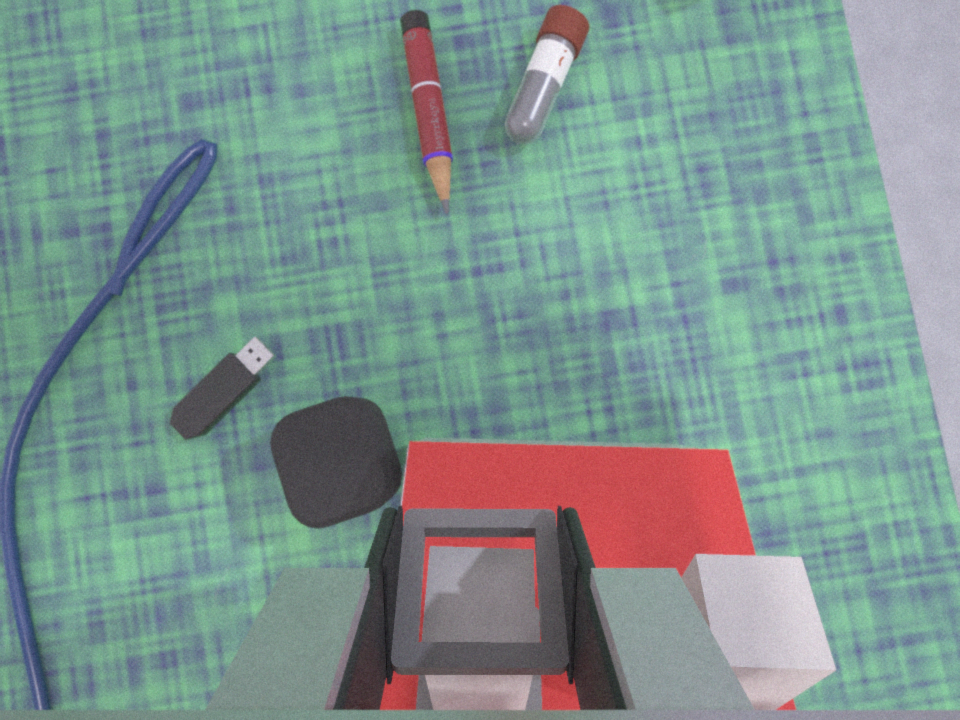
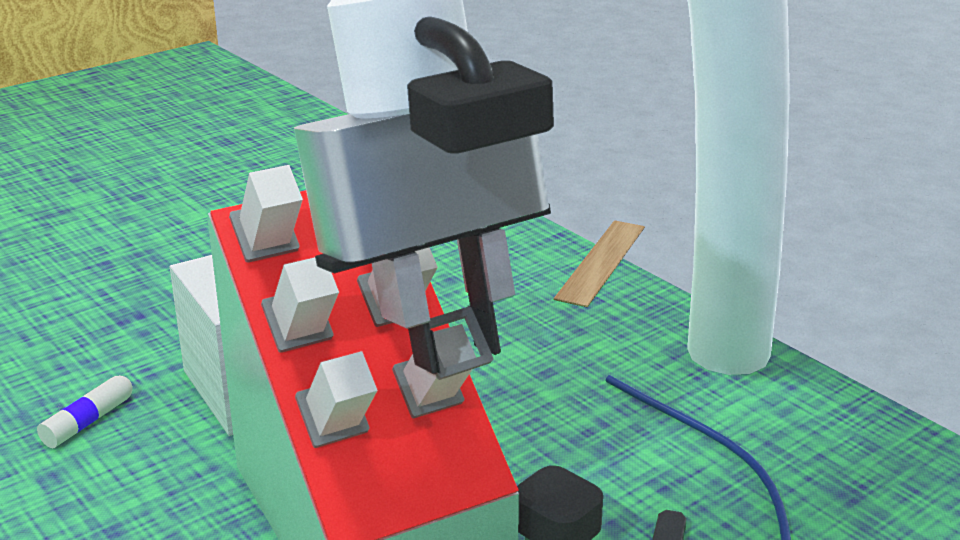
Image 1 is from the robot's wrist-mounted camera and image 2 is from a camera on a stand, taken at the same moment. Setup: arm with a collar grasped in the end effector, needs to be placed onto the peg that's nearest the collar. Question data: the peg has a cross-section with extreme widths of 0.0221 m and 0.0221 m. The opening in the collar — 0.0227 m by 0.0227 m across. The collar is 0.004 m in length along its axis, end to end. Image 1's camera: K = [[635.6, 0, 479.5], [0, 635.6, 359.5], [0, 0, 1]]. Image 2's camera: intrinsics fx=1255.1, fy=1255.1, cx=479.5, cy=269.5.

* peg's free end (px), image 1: [480, 599]
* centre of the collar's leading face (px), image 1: [479, 590]
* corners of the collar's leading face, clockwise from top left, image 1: [406, 518], [553, 519], [567, 675], [392, 675]
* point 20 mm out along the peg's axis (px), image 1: [480, 559]
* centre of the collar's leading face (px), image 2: [453, 344]
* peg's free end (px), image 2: [450, 347]
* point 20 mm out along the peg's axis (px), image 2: [460, 331]
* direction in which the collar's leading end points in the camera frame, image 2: [-0.29, 0.41, 0.87]
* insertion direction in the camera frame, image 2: [-0.27, 0.46, 0.85]
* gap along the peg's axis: 5 mm
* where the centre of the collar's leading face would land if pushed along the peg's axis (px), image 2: [450, 348]
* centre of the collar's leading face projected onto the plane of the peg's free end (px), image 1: [479, 599]

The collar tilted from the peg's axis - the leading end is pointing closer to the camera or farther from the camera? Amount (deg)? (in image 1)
closer, 3 degrees

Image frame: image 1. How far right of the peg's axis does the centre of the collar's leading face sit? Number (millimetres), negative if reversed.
0

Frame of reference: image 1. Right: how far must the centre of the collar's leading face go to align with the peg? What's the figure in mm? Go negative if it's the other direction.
0

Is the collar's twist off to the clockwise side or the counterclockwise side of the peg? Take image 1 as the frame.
counterclockwise

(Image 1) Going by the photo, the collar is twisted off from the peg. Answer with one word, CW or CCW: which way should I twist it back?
CW

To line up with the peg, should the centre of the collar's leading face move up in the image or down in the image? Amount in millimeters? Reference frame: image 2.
0 mm
